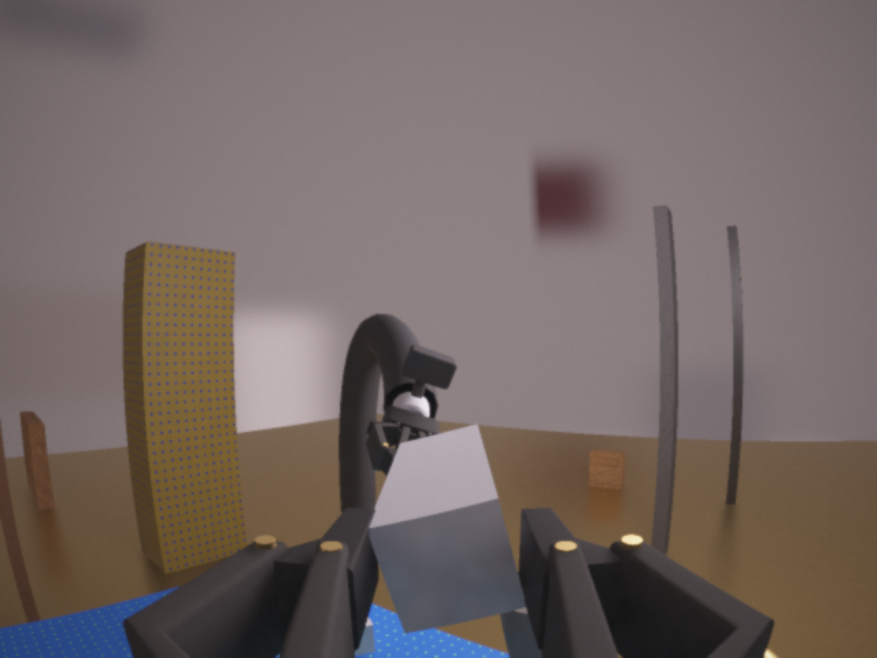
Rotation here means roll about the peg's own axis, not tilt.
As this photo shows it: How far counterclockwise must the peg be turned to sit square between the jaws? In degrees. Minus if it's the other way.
-15
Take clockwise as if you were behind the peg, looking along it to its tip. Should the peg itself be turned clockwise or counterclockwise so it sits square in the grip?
clockwise
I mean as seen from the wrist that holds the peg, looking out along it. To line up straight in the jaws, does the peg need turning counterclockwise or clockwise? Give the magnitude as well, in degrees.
15 deg clockwise
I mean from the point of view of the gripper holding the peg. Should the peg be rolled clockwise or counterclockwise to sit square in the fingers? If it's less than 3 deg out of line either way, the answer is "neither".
clockwise
